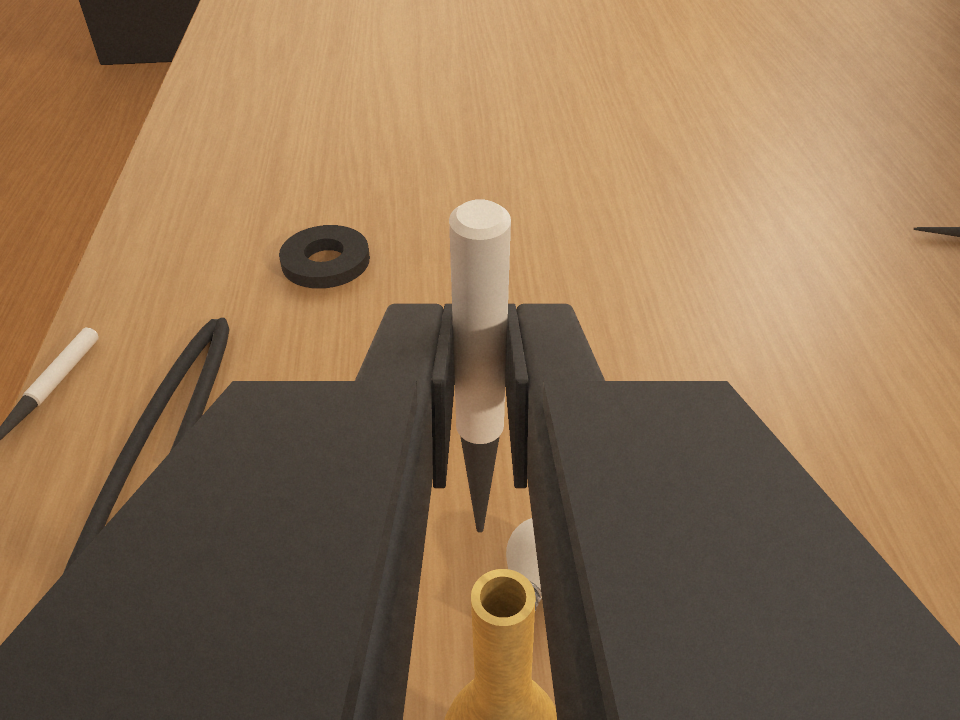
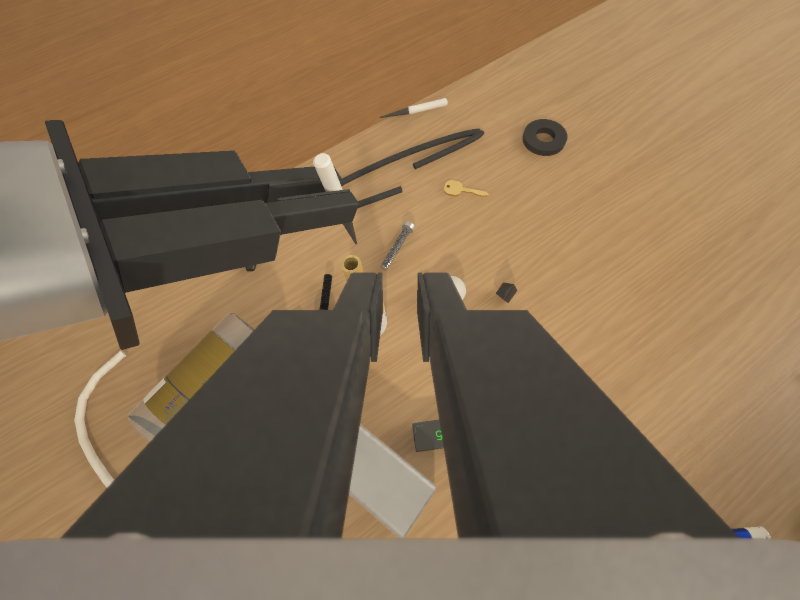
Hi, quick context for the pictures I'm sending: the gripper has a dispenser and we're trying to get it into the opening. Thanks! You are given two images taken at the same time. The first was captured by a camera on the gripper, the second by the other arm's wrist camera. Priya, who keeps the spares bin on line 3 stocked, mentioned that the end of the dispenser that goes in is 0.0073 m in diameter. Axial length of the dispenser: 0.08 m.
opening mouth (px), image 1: (503, 596)
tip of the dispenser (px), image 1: (479, 529)
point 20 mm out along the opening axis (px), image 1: (503, 539)
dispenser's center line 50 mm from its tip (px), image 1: (479, 366)
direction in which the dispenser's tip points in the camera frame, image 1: [0.00, 0.67, 0.74]
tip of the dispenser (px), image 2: (356, 243)
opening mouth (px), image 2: (351, 263)
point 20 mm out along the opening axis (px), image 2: (346, 247)
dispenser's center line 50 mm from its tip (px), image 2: (337, 197)
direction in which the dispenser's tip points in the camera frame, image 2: [0.10, 0.35, 0.93]
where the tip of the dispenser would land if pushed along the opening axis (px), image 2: (358, 252)
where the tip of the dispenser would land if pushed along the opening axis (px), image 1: (480, 563)

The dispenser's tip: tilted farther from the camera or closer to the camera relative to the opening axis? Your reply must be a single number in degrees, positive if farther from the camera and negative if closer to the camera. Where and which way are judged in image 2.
2.3

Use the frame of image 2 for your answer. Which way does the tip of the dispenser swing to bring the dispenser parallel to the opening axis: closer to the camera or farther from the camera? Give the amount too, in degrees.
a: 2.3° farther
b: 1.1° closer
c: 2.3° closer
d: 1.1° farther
c

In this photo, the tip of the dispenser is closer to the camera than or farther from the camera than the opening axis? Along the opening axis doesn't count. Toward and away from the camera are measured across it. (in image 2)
farther

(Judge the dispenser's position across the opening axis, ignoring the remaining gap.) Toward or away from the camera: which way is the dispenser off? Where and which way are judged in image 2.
Away from the camera

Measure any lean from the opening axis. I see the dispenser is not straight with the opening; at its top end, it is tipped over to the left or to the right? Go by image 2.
It is tipped to the left.

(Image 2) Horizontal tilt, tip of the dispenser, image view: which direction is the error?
Right

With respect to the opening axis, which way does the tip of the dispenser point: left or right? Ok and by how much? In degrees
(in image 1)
left, 1.0°
